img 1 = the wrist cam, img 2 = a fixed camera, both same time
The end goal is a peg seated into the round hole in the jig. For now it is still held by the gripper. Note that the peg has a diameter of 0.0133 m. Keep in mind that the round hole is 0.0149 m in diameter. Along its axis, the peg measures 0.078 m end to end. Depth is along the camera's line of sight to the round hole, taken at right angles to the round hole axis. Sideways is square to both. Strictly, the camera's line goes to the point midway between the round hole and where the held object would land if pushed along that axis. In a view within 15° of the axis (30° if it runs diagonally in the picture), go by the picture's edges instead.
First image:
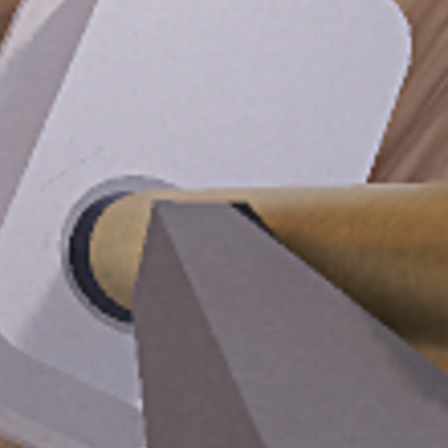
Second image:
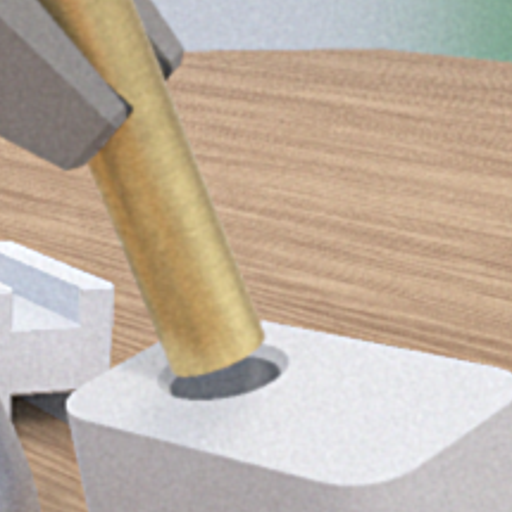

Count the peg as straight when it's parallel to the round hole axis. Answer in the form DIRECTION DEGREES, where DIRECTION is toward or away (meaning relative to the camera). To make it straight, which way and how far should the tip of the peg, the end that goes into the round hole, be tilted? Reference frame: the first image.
toward 5.6

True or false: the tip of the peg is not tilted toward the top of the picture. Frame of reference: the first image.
False

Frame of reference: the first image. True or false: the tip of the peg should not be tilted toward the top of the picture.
True

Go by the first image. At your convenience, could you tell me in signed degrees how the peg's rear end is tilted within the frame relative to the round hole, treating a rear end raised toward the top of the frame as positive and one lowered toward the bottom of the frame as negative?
-10.5°
